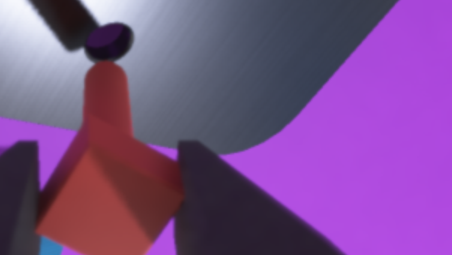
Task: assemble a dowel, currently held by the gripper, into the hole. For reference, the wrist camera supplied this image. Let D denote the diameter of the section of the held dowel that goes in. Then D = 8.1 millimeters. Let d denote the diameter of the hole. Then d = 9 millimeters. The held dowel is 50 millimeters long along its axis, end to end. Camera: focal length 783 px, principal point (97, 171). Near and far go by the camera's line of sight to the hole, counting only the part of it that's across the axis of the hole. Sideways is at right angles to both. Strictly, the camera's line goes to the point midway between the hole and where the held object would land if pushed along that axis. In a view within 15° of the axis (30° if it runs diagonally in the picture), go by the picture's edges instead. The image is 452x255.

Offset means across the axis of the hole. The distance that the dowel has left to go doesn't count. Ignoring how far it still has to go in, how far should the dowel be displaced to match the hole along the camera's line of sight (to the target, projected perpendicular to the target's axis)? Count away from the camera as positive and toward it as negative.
-1 mm
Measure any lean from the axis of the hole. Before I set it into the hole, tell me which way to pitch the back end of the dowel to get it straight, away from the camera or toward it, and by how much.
Away from the camera by 29.0°
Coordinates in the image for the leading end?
(105, 81)
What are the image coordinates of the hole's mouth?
(109, 43)
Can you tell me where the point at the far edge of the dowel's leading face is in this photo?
(113, 100)
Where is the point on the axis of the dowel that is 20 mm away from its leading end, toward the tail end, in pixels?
(107, 123)
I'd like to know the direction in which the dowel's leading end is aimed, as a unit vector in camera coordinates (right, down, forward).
[0.00, -0.44, 0.90]
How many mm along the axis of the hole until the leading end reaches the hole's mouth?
8 mm
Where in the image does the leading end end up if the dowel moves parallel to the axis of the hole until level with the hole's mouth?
(92, 55)
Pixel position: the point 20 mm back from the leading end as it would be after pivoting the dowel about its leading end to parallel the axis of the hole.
(144, 159)
